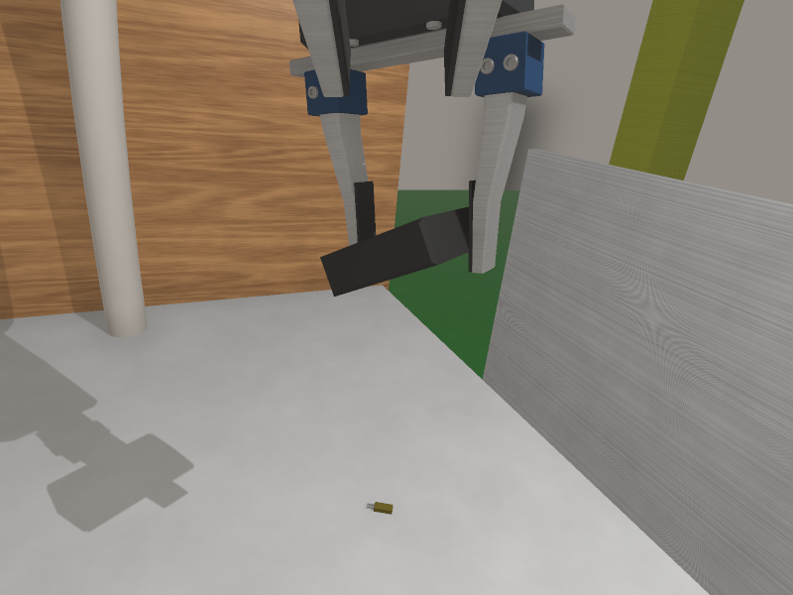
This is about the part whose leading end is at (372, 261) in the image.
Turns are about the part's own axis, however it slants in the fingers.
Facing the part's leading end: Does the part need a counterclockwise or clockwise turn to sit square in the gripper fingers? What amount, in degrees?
Clockwise, 20°
